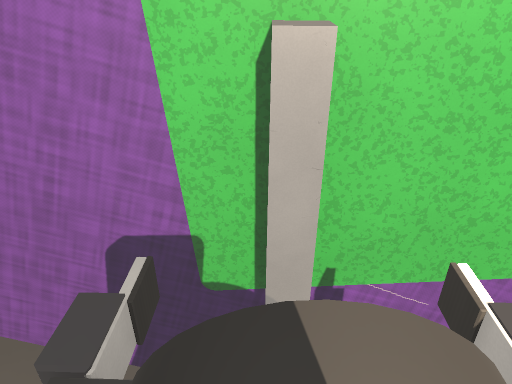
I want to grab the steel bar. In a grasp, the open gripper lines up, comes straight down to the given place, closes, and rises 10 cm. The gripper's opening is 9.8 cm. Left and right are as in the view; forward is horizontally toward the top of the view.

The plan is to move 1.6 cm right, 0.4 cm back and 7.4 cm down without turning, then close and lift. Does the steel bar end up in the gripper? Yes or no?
Yes

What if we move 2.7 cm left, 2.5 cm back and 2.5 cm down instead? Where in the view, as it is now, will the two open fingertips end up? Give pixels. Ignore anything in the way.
(119, 279) and (343, 285)

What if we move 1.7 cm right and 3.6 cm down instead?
(219, 220) and (450, 224)

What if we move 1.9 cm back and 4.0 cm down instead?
(185, 250) and (398, 254)

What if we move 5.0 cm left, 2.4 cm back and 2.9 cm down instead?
(70, 270) and (288, 275)

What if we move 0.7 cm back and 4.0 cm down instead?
(182, 229) and (403, 233)
